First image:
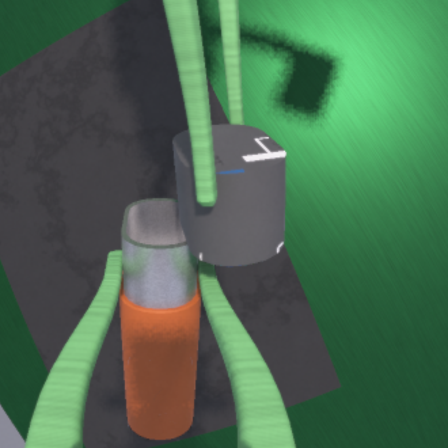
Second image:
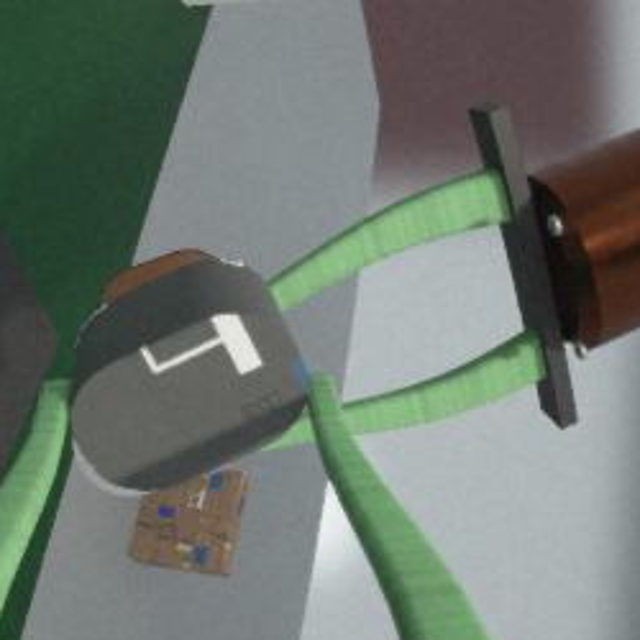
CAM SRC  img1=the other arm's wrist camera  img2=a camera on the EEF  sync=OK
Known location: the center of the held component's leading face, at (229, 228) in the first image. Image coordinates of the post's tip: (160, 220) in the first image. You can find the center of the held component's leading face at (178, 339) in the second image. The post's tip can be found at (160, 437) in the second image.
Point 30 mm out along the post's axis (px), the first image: (160, 141)
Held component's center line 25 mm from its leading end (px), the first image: (226, 159)
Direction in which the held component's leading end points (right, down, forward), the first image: [0.10, 0.92, 0.38]
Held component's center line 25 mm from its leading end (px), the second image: (188, 395)
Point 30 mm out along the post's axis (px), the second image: (158, 506)
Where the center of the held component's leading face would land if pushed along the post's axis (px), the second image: (178, 334)
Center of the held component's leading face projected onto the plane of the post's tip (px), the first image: (228, 236)
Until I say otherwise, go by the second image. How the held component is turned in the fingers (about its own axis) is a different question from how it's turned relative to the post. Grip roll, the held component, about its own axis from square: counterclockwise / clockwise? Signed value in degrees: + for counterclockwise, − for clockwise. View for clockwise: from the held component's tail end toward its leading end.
+25
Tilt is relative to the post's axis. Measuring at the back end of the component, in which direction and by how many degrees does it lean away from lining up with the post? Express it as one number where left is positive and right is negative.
-4°
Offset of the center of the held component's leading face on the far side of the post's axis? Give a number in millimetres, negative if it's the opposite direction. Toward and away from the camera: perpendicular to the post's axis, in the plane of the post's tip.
-27
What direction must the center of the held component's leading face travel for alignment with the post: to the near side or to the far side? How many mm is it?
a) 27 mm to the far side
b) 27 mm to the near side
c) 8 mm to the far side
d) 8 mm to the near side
a
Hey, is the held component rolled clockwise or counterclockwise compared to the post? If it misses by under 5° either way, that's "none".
Counterclockwise
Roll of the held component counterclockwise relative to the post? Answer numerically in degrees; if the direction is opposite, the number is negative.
+6
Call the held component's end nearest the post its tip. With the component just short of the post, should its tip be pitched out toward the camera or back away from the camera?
Back away from the camera
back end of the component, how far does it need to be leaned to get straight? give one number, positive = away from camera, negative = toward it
-4°
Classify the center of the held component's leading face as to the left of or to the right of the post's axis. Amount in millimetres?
Right, 4 mm
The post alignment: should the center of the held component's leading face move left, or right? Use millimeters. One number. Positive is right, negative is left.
-4
